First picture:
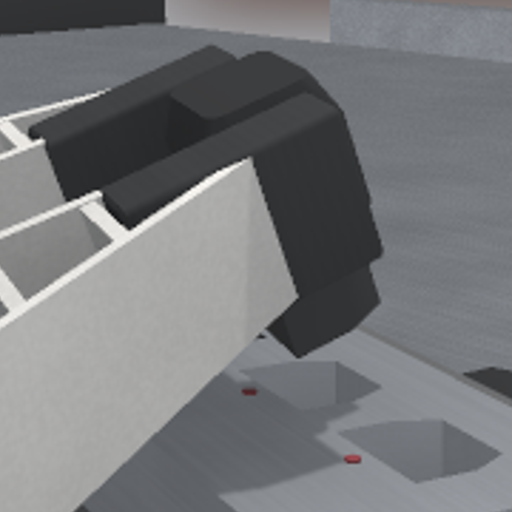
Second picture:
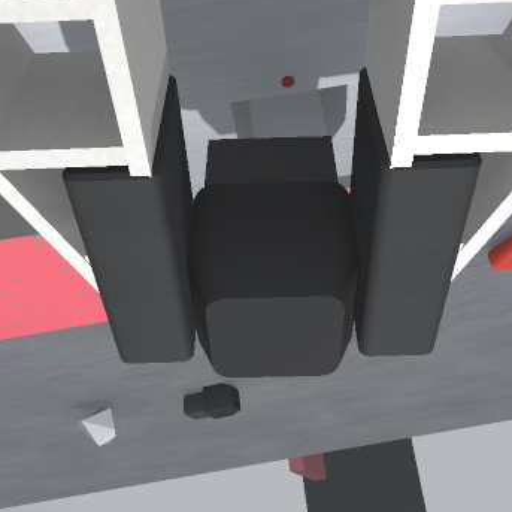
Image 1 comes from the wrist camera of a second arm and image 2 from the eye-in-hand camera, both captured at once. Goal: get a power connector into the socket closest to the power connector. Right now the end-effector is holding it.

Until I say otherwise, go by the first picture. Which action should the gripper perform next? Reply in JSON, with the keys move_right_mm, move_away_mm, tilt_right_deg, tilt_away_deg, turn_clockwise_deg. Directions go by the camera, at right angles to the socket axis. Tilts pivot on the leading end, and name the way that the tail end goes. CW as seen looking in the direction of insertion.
{"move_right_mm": -0.1, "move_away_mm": 5.2, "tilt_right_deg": 16, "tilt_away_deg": 14, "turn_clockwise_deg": -5}
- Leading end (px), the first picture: (314, 310)
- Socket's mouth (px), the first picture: (314, 381)
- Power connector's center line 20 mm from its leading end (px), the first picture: (270, 178)
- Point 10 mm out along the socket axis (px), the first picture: (314, 309)
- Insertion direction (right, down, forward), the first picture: [0.01, 1.00, 0.10]
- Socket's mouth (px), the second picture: (290, 123)
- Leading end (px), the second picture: (270, 176)
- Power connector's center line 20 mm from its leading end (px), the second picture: (273, 263)
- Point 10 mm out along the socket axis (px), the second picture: (299, 173)
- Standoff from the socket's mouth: 11.4 mm
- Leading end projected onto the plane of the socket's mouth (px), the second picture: (262, 117)
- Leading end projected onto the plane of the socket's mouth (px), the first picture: (315, 394)
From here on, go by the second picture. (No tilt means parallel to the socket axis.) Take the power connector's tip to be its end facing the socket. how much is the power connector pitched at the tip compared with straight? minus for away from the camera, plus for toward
-21.4°
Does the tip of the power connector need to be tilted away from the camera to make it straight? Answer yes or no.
no
